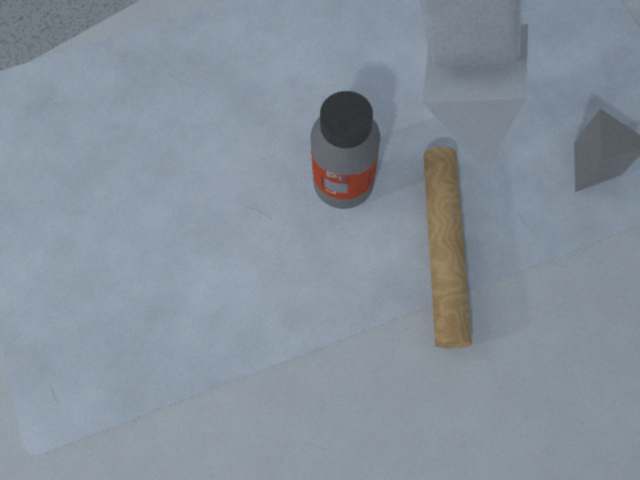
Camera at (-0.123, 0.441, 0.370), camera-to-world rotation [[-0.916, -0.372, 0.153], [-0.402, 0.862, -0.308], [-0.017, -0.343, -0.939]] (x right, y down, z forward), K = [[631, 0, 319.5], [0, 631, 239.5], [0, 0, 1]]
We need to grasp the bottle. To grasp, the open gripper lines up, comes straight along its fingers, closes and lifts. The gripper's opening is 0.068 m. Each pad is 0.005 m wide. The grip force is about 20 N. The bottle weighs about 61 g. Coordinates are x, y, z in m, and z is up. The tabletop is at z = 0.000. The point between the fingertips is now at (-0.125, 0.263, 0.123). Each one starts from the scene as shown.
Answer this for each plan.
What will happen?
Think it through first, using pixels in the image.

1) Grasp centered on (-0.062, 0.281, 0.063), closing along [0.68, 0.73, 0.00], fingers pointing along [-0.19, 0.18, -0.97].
Open fingertips: (287, 161) and (400, 116)
Their height above the table: 0.063 m
Way in: clear.
The fingers overlap it by 0.020 m from their tips.
Width at the pads: 0.032 m
Once gripped, the pads press on it about 30° from head-on.
Weight: about 61 g
Center of mass: (344, 154)
The pads can hold that.
Answer: It's held firmly, and lifts cleanly.

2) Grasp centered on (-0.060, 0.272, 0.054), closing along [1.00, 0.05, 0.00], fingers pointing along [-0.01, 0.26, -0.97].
Open fingertips: (292, 115) and (405, 151)
Their height above the table: 0.054 m
Way in: clear.
The fingers overlap it by 0.030 m from their tips.
Width at the pads: 0.038 m
Once gripped, the pads press on it about 10° from head-on.
Weight: about 61 g
Center of mass: (344, 154)
The pads can hold that.
Answer: It's held firmly, and lifts cleanly.

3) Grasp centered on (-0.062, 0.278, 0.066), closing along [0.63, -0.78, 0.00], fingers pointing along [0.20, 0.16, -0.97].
Open fingertips: (330, 80) and (365, 186)
Their height above the table: 0.066 m
Way in: clear.
The fingers overlap it by 0.017 m from their tips.
Width at the pads: 0.029 m
Once gripped, the pads press on it about 30° from head-on.
Weight: about 61 g
Center of mass: (344, 154)
The pads can hold that.
Answer: It's held firmly, and lifts cleanly.
